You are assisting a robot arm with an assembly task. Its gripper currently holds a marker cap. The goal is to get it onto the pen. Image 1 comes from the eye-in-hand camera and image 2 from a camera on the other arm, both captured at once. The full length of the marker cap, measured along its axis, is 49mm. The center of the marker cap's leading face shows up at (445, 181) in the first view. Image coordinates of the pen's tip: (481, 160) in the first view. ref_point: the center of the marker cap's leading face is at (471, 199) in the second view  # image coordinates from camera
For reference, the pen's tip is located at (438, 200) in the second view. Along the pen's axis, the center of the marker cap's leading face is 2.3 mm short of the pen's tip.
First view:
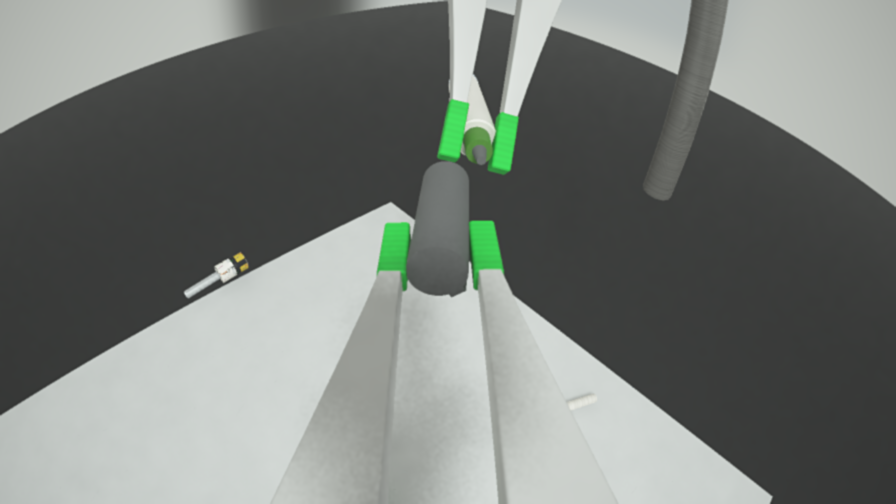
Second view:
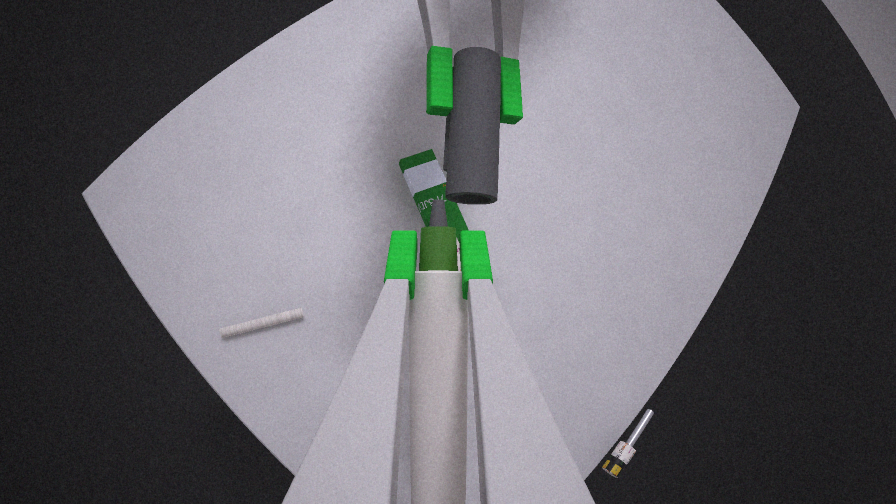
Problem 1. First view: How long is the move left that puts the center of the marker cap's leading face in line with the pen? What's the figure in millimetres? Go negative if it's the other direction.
-13

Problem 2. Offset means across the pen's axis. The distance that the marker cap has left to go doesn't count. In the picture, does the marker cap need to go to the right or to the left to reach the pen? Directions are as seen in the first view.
It needs to go to the right.

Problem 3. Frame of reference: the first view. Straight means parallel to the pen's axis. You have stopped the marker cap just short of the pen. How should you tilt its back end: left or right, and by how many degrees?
Right, 4°

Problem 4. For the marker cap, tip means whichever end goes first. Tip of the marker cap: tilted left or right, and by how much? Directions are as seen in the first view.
Right by 4°

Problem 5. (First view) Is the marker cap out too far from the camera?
Yes
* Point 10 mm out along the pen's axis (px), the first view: (484, 173)
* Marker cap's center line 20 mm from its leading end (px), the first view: (443, 211)
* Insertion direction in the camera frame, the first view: [-0.01, -0.60, 0.80]
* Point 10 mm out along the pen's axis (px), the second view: (438, 166)
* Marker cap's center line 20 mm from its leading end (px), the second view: (474, 138)
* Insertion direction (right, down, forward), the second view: [0.00, 1.00, -0.07]
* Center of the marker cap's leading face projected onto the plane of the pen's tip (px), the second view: (471, 206)
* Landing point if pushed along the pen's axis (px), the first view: (445, 178)
